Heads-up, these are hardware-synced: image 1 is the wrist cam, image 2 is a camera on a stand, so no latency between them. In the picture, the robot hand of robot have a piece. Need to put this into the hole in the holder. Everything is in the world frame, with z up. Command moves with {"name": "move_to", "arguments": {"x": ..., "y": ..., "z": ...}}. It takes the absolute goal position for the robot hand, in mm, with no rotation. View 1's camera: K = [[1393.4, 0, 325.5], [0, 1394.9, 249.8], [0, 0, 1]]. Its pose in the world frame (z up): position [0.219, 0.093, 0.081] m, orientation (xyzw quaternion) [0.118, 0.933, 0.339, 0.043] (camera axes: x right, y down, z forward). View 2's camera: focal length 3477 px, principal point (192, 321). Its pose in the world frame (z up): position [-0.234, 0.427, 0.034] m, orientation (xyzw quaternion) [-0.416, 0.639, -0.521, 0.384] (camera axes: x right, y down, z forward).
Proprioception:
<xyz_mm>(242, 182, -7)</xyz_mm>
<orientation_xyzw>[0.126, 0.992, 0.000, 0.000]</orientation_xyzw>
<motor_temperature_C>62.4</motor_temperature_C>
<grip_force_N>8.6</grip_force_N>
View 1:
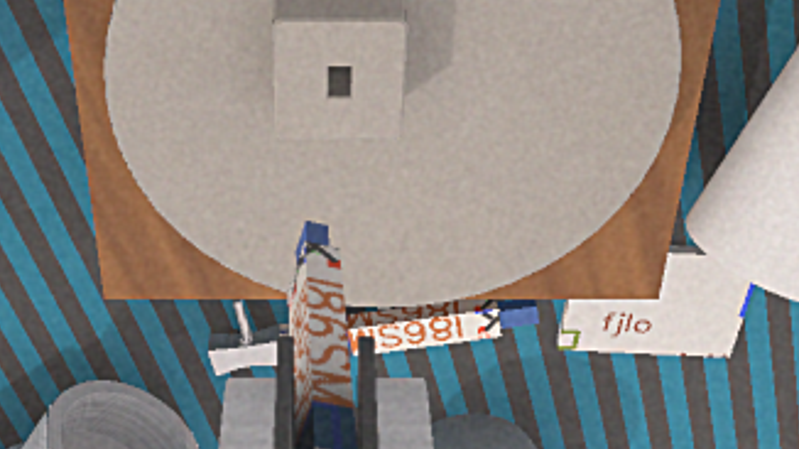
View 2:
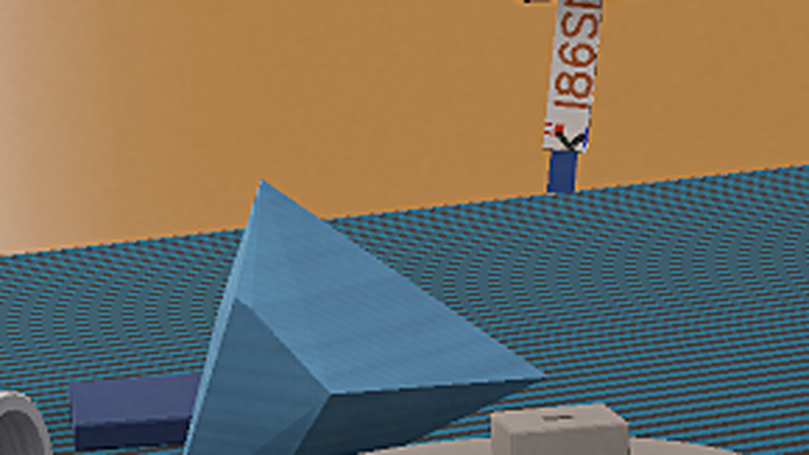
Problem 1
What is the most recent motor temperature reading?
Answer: 62.4 C
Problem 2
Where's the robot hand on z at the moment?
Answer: -7 mm
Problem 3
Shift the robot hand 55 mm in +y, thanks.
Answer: {"name": "move_to", "arguments": {"x": 242, "y": 237, "z": -7}}
